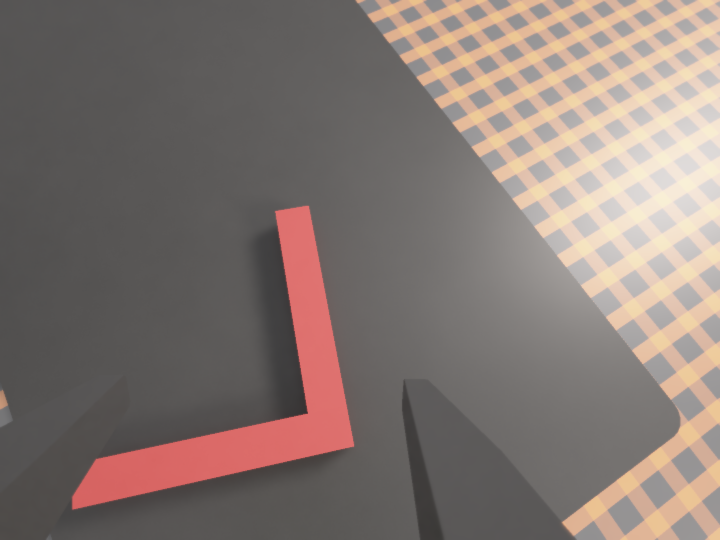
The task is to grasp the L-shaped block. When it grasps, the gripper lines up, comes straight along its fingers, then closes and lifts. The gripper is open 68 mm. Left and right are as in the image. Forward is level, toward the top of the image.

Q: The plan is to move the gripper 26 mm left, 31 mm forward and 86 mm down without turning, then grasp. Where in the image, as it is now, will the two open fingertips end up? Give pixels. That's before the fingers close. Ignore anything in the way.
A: (169, 334) and (320, 337)

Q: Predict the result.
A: A finger hits the L-shaped block on the way in.

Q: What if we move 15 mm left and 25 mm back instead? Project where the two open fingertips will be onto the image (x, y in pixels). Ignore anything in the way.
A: (43, 502) and (343, 503)

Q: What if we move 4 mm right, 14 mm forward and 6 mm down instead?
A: (164, 335) and (414, 339)

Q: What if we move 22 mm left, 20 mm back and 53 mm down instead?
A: (123, 462) and (322, 464)

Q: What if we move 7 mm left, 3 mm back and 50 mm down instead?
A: (172, 411) and (366, 413)
